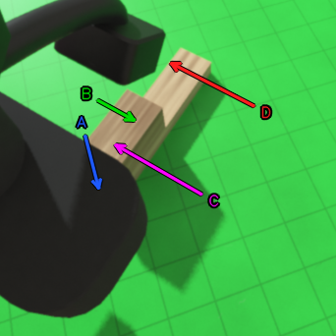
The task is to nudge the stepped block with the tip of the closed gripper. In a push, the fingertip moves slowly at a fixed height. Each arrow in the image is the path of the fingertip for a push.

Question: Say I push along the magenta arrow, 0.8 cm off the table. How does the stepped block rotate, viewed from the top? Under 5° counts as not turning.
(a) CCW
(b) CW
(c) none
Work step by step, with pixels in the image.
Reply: The push goes from (201, 194) to (116, 145).
In the image, it goes mostly left.
The center of mass is at (141, 126). Projected to the push's height, it's at (142, 132).
The push's line passes below the center of mass.
Pushing left, below the center of mass, turns it clockwise.
Answer: b
